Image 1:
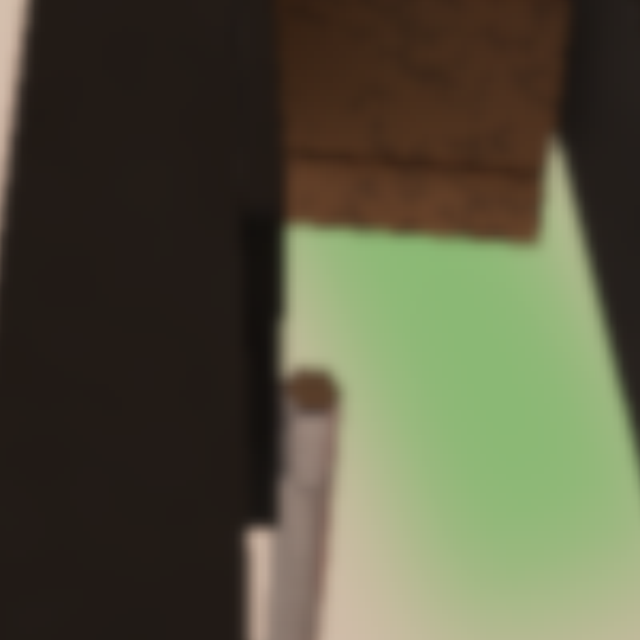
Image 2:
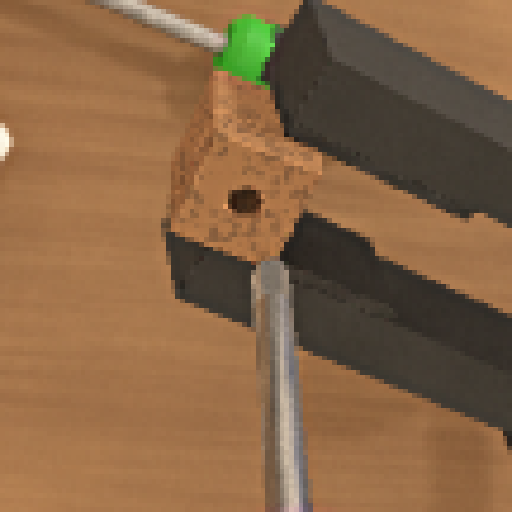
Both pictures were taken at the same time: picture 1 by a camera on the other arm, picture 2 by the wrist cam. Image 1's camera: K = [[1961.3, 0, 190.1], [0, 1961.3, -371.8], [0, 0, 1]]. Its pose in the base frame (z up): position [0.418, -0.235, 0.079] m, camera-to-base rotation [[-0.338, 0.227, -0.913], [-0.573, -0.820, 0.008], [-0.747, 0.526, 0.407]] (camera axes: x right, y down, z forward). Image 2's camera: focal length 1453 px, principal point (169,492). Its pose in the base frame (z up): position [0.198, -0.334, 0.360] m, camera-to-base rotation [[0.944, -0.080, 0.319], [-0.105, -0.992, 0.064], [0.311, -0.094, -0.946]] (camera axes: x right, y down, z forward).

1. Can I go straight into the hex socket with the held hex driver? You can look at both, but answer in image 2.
Not yet. Shift the held hex driver 3.1 mm left and 5.5 mm away from the camera. Then guide it straight in.
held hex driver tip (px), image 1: (311,388)
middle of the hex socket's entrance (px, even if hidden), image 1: (403,141)
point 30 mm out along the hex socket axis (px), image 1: (387,396)
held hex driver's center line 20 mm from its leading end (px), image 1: (301,528)
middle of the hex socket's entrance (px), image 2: (244,203)
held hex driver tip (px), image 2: (270,272)
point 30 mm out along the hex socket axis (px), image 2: (251,307)
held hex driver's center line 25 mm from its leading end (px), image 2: (278,370)
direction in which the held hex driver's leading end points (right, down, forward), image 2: [0.01, -0.63, 0.78]
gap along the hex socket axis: 29.7 mm
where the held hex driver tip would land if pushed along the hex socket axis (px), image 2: (262,171)
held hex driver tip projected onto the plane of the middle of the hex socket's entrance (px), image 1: (319,135)

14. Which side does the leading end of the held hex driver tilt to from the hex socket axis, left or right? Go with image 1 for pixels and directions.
right

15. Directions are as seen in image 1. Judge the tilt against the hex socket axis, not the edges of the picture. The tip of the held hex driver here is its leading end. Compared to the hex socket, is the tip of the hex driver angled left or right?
Right.
